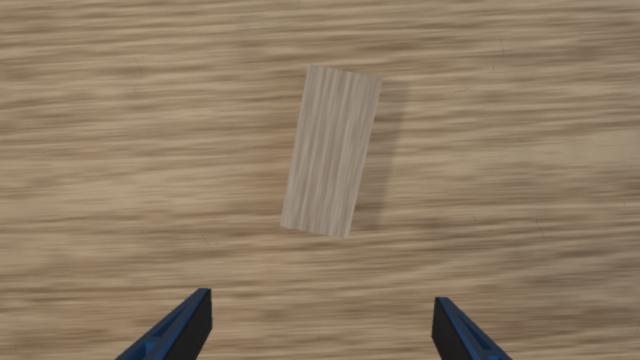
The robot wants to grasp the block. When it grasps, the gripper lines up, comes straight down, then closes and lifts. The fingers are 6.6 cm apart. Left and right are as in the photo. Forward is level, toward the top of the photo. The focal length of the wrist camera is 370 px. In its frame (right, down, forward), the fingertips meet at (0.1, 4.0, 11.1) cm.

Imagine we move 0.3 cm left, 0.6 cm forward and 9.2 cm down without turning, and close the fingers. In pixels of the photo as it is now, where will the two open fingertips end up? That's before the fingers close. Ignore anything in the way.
(257, 207) and (379, 211)

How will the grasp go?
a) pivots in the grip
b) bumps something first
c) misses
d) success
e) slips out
c

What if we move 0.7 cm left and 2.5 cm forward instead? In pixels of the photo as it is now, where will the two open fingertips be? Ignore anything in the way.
(183, 227) and (414, 235)

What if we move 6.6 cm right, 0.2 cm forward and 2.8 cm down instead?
(413, 264) and (593, 270)
